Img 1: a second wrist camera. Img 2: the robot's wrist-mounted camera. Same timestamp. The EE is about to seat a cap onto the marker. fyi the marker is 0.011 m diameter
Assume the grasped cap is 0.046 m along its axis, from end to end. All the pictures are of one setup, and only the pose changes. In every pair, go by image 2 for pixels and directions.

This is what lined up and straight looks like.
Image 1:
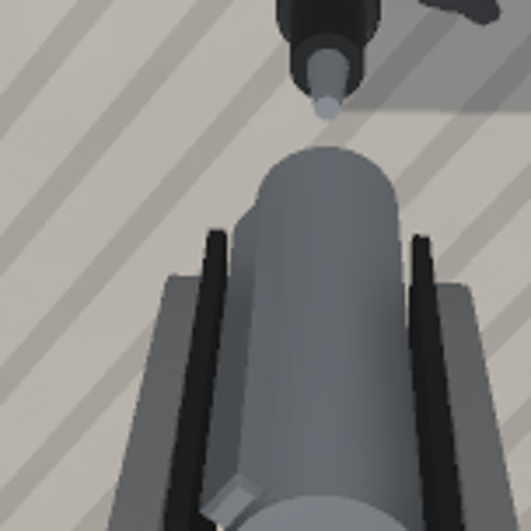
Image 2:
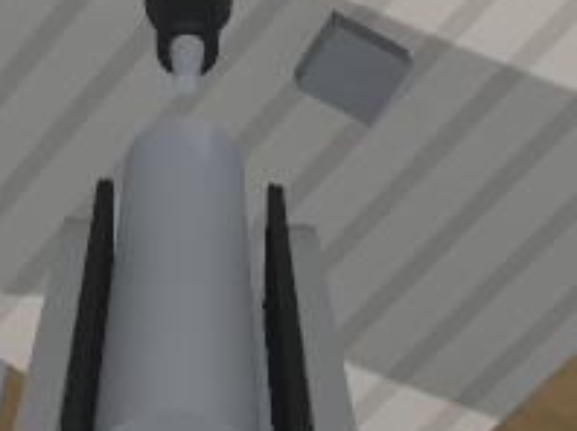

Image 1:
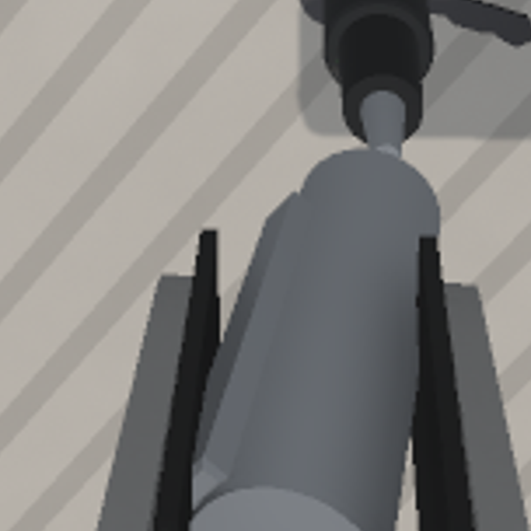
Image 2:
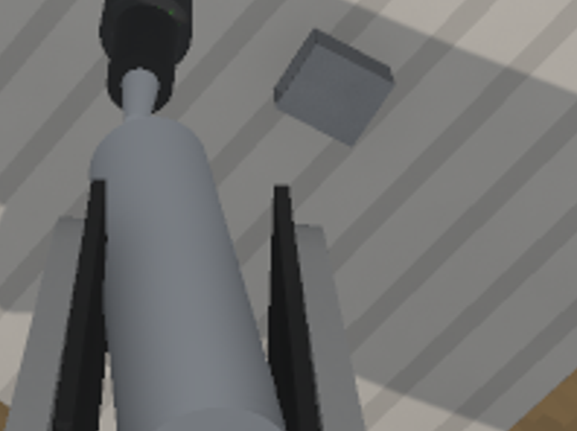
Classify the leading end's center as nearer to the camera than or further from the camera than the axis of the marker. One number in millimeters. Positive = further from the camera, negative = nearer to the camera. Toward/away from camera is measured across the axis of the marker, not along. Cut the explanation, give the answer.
-0.3
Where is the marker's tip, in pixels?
(135, 124)

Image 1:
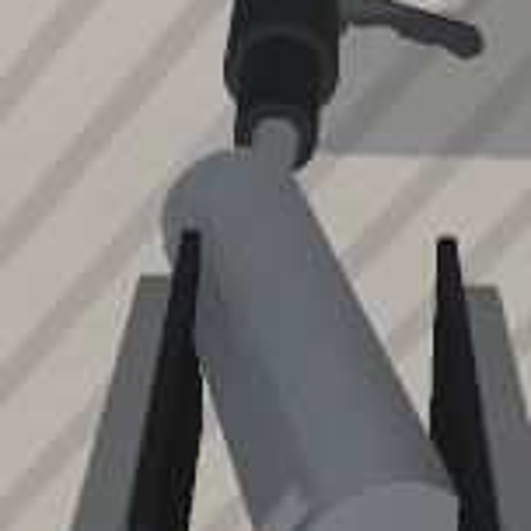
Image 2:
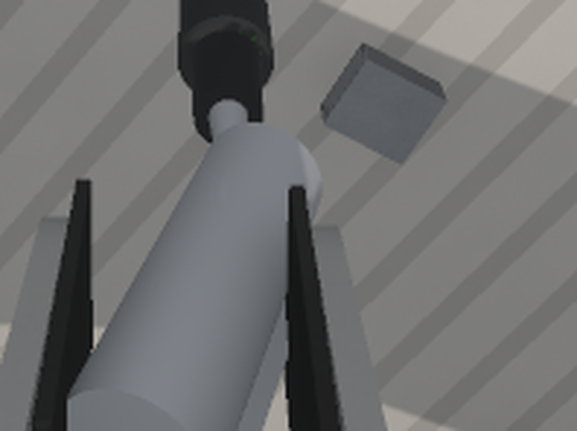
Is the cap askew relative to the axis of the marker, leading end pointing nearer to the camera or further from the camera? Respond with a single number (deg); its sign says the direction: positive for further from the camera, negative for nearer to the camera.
2
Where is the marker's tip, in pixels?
(230, 160)

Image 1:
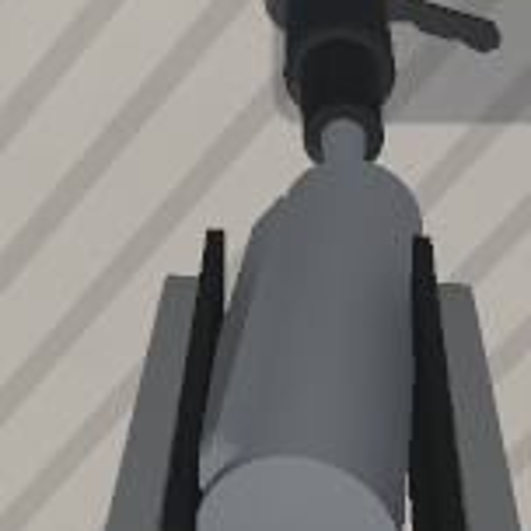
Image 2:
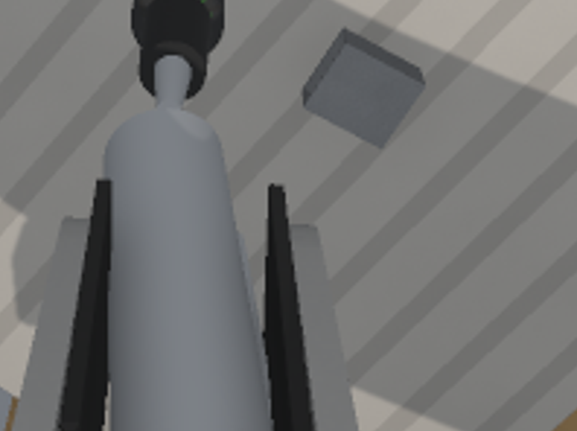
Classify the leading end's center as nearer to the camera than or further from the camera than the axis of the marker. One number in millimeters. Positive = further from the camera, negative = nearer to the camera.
1.5
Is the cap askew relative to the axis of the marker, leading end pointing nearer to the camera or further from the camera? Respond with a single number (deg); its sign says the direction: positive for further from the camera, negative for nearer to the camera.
-5
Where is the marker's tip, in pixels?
(168, 110)

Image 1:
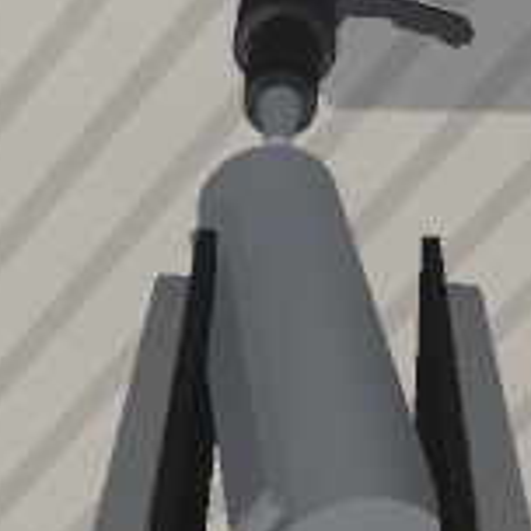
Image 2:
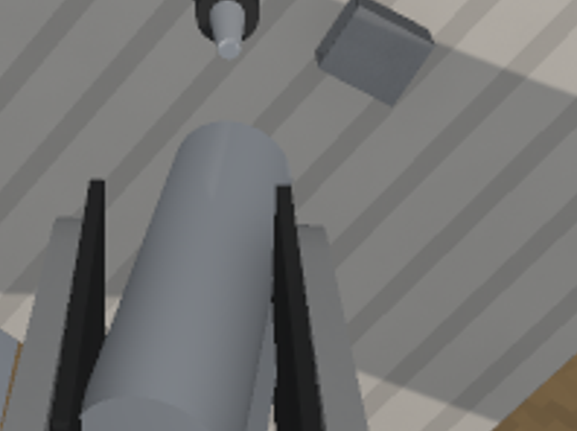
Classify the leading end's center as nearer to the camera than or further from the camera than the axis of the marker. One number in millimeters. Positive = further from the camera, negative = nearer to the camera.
6.1
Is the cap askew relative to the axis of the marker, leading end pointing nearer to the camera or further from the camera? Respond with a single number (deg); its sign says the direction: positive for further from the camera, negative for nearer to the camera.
2
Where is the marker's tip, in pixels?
(229, 49)
